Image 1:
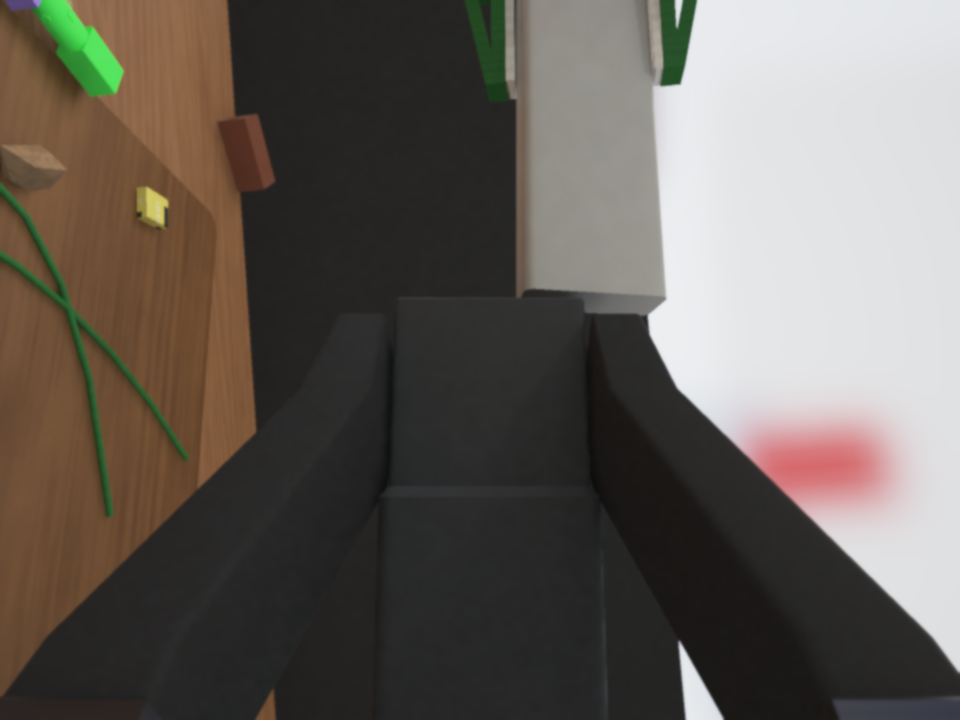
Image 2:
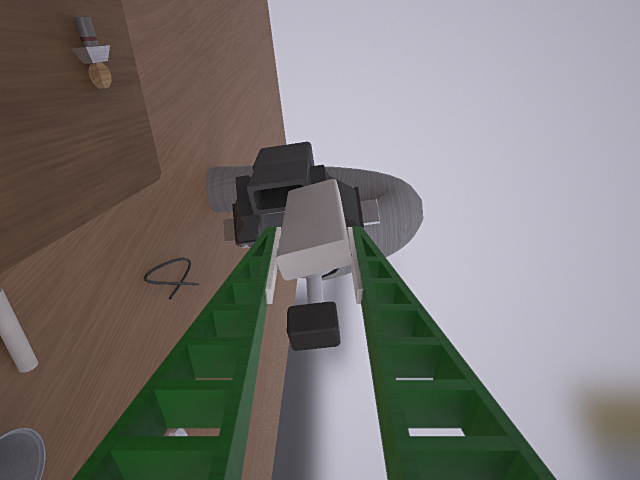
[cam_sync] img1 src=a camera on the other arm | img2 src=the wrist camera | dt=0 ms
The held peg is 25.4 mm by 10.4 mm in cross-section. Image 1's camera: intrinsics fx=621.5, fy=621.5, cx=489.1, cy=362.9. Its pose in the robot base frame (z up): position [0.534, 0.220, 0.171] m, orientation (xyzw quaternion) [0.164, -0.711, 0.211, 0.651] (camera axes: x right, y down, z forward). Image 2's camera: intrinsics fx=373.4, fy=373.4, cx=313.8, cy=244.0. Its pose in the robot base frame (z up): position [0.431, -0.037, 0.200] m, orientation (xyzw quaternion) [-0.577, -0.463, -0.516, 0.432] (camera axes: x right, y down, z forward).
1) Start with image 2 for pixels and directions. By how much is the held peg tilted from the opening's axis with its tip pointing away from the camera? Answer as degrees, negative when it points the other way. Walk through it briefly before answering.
If it were straight, the held peg would be seen about 23° from end-on
It's seen about 20° from end-on
Its back end leans 23 - 20 = 3° toward the camera, so its tip points away from the camera
Final answer: +3
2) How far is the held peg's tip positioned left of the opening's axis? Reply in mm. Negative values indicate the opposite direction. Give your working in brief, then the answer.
Tip at (314, 194), opening at (279, 197)
Gap along the axis ≈ 1.4 mm
Pushed straight in, it lands at (314, 193)
Its miss has a component of 33.7 px right
Scale that way ≈ 1.95 px/mm
Offset = 33.7 / 1.95 = 17.3 mm
Final answer: -17.3
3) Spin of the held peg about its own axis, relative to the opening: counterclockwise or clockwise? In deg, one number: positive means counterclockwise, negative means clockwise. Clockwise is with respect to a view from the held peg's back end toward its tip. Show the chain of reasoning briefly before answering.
Across its tip, its midline runs from (290, 200) to (338, 187)
Matched to the opening, that would run from (289, 197) to (338, 190)
So it's rolled about 8° counterclockwise
Final answer: +8
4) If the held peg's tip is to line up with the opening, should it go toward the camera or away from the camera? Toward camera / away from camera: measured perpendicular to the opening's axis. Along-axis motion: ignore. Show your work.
Image 2: tip at (314, 194), opening at (279, 197)
Image 1: tip at (590, 302), opening at (489, 310)
Let g be the gap along the axis, d the offset away from image 2's camera, and s the offset to the right in image 2
s ≈ 17.3 mm
In image 2 it looks -5.3 mm out along the axis: 0.4 g + 0.91 d - 0.1 s = -5.3
In image 1 it looks 1.4 mm out along the axis: 0.96 g + 0.27 d + 0.07 s = 1.4
Solving: g = 1.5 mm, d = -4.6 mm
Final answer: Away
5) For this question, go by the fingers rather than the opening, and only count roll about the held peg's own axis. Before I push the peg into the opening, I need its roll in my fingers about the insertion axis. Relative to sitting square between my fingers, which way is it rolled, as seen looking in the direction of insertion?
Counterclockwise
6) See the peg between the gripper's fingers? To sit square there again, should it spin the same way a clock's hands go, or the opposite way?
It should spin the same way as a clock's hands, by 16°.
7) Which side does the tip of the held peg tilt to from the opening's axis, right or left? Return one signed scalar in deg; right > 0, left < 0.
0
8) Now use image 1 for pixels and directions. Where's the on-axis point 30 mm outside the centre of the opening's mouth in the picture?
(489, 156)
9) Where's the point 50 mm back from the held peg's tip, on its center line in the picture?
(582, 64)
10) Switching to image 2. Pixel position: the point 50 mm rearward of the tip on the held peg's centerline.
(314, 237)
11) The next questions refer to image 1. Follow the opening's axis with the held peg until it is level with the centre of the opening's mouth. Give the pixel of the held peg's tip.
(590, 310)
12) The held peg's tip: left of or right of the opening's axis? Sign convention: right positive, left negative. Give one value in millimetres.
+17.9
